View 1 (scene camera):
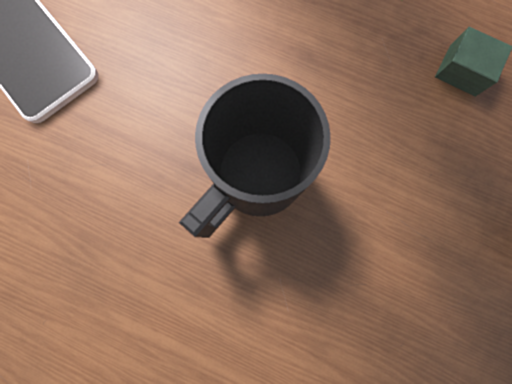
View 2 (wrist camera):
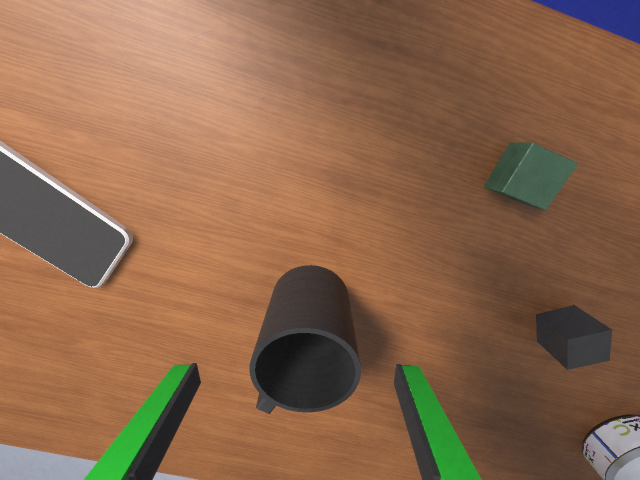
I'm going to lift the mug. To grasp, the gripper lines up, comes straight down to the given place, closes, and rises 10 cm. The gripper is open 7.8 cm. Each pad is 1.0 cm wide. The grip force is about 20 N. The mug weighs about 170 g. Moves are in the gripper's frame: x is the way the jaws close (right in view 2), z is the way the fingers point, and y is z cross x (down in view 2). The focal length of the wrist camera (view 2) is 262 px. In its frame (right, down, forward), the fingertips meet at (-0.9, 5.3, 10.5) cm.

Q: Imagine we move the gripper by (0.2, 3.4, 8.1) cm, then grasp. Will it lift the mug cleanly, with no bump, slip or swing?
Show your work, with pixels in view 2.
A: Open fingertips: (257, 316) and (363, 317)
Their height above the table: 4.3 cm
Way in: clear.
The fingers overlap it by 3.7 cm from their tips.
Width at the pads: 6.5 cm
Once gripped, the pads press on it about 5° from head-on.
Weight: about 170 g
Center of mass: (304, 330), 2.0 cm horizontally from the middle of where it's gripped
The pads can hold that.
Answer: Yes

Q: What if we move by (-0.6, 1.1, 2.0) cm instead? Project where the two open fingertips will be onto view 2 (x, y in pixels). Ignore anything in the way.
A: (209, 356) and (370, 357)

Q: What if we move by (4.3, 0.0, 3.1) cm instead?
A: (310, 322) and (464, 323)

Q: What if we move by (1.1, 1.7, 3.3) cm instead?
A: (250, 345) and (395, 346)
